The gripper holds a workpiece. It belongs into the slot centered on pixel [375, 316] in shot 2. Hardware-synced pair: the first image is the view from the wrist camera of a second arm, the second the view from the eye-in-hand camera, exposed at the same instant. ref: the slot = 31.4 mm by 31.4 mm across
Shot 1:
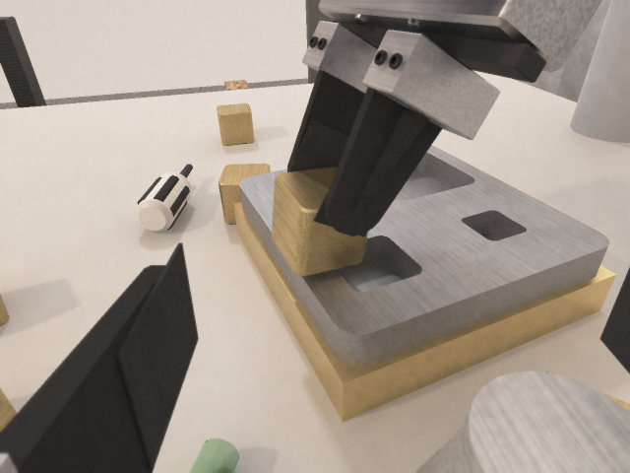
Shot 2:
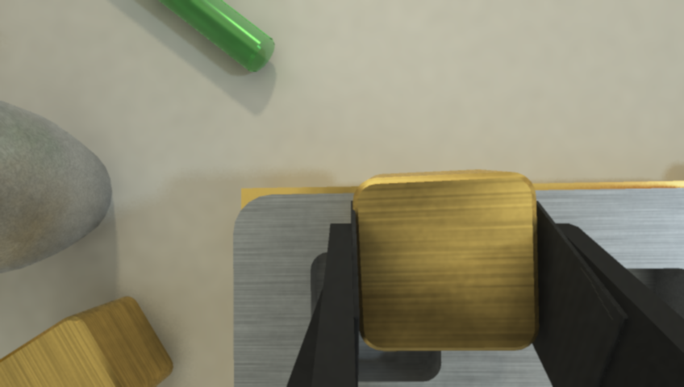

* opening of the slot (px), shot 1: [372, 261]
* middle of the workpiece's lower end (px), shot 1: [315, 249]
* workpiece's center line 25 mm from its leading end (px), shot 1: [322, 196]
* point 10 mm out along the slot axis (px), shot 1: [373, 240]
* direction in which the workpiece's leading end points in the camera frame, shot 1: [-0.10, 0.82, 0.56]
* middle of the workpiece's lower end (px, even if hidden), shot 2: [431, 236]
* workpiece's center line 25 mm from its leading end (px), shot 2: [442, 259]
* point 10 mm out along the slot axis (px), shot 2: [376, 327]
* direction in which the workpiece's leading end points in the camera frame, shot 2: [0.11, -0.07, 0.99]
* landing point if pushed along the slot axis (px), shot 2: [429, 235]
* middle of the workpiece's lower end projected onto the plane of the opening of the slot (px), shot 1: [316, 256]

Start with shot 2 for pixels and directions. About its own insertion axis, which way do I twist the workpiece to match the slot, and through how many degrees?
Clockwise, through 2 degrees.

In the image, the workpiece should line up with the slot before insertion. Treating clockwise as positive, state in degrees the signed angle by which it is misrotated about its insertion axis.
-2°

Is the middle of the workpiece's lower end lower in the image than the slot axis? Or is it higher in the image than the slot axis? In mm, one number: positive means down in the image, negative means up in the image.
-19.6

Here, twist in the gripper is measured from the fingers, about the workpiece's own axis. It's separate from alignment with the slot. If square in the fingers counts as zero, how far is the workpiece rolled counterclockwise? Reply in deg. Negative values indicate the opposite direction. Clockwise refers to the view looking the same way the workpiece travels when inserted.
3

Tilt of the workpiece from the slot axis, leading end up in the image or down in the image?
up

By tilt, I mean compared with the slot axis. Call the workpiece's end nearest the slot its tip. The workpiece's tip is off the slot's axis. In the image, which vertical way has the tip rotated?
Up

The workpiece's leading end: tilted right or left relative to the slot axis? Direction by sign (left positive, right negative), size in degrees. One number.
-4

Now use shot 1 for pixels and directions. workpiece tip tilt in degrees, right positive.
-7

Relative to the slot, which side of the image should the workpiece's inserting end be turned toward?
Right
